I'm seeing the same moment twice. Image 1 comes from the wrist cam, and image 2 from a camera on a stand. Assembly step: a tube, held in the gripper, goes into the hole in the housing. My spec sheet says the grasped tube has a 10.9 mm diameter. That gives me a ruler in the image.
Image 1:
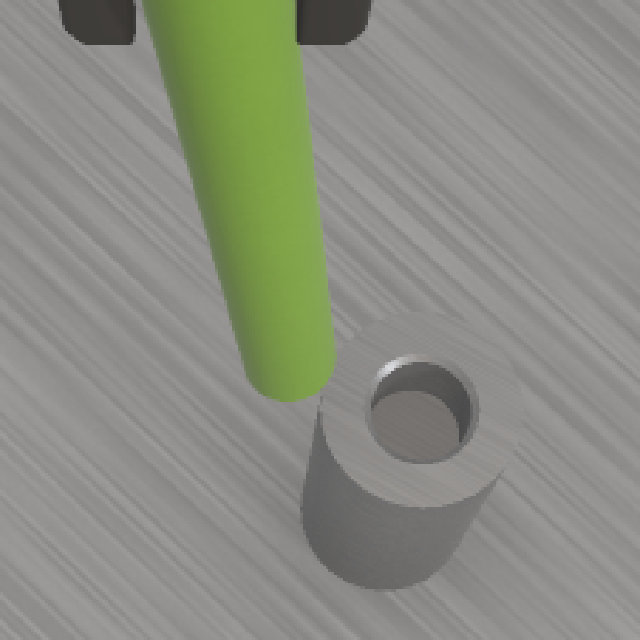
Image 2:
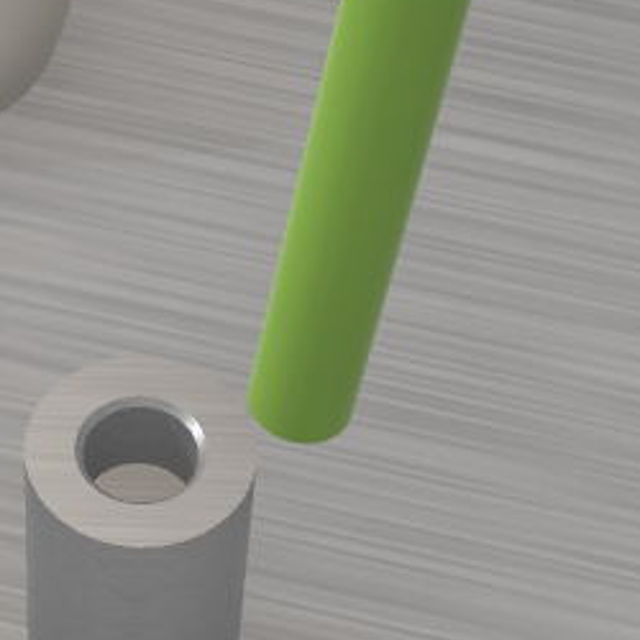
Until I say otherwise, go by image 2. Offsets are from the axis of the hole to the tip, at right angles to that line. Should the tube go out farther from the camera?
No
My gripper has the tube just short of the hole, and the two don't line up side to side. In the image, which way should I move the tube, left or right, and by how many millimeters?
Left, 16 mm
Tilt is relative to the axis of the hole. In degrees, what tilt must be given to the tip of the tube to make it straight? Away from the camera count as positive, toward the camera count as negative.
+3°
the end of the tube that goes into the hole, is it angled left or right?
left
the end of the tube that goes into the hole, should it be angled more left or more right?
right
